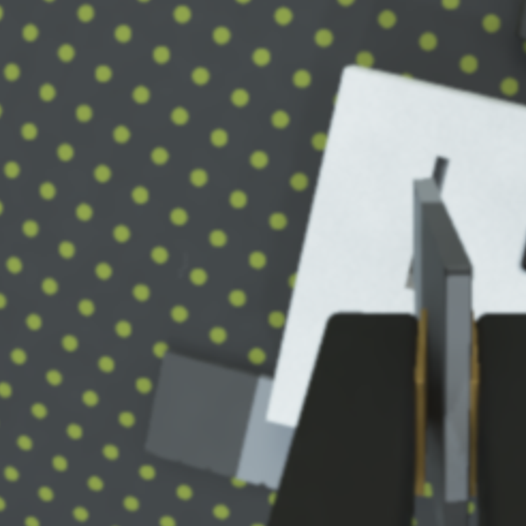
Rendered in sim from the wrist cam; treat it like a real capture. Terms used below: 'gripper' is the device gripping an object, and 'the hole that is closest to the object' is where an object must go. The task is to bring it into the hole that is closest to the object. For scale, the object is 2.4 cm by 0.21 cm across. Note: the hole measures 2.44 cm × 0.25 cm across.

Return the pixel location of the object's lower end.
(422, 288)
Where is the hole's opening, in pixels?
(426, 224)
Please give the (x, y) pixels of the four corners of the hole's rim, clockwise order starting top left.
(436, 155), (450, 158), (417, 291), (403, 288)
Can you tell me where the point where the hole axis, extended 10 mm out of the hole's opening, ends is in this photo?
(427, 234)
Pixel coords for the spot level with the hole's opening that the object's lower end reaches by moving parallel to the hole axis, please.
(420, 192)
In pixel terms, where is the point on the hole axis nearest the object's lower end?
(434, 339)
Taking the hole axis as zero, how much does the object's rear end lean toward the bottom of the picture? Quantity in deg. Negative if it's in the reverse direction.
4
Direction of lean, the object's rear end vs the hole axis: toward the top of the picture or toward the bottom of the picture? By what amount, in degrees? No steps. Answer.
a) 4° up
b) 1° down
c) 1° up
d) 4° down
d
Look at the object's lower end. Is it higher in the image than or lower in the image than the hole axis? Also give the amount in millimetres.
Higher, 6 mm
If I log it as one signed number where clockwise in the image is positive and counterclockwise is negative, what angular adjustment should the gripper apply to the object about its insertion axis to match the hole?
14°
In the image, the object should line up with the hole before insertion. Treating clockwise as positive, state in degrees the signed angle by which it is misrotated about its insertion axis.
-14°
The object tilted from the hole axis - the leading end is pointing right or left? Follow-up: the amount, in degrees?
Left, 4°
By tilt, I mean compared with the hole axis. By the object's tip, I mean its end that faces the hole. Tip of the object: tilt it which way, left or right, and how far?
4° to the right
